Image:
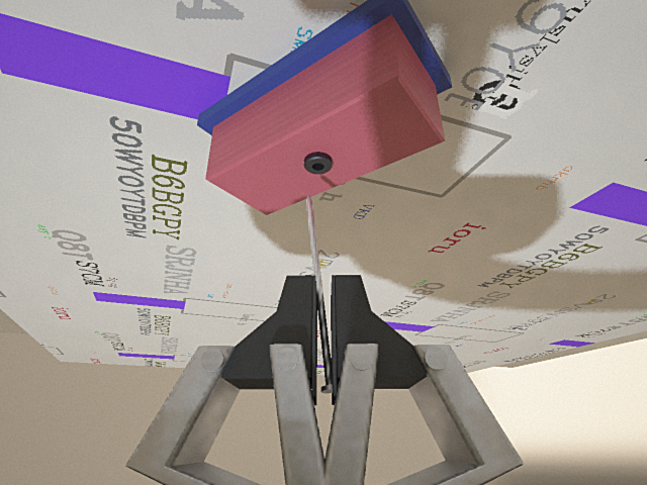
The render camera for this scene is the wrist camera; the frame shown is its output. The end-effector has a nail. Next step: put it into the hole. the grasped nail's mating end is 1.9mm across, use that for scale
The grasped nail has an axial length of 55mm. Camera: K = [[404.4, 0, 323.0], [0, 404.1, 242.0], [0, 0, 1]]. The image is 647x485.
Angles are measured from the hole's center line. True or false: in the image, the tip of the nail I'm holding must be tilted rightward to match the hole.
True
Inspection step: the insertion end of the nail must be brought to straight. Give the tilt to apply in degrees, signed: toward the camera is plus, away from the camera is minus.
5°
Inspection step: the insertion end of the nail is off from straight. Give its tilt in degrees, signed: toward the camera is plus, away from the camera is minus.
-5°
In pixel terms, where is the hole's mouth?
(318, 166)
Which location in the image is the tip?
(308, 194)
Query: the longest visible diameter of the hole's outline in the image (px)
12 px
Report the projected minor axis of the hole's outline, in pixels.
8 px
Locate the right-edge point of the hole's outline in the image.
(324, 166)
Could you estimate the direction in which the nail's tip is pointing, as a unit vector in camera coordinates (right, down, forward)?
[-0.11, -0.85, 0.52]
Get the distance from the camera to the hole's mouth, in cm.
12.5 cm
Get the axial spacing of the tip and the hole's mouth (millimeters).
10 mm
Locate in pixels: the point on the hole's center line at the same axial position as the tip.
(318, 194)
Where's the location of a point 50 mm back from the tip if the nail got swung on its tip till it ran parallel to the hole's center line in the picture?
(305, 371)
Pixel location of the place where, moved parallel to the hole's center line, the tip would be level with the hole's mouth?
(308, 166)
